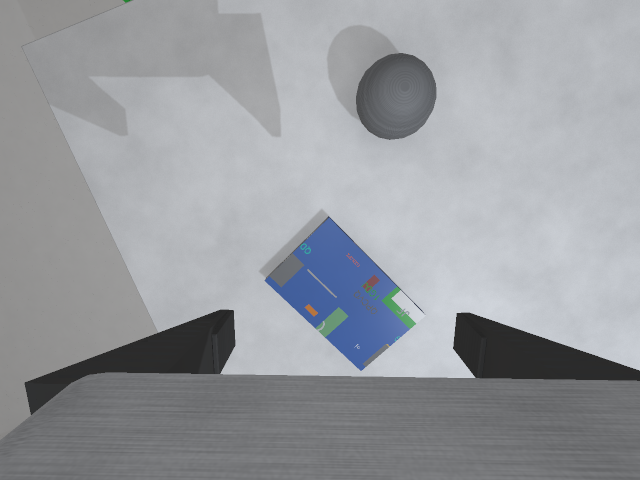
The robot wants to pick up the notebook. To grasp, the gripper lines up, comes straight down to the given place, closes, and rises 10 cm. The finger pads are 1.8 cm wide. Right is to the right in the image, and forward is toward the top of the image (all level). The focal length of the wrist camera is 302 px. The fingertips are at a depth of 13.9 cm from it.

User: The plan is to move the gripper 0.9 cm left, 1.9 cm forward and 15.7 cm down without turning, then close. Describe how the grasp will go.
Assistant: It slips out as the fingers close.

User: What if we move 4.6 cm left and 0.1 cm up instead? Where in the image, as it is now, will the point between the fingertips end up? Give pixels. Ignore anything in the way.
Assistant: (243, 329)

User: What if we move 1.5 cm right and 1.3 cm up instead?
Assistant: (382, 344)

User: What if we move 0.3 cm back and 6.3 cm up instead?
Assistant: (359, 455)

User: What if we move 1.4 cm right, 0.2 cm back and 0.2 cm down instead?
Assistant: (373, 330)

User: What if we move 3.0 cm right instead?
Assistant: (410, 329)

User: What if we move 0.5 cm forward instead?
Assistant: (344, 318)

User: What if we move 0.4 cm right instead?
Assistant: (353, 329)

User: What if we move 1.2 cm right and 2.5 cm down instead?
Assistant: (364, 306)
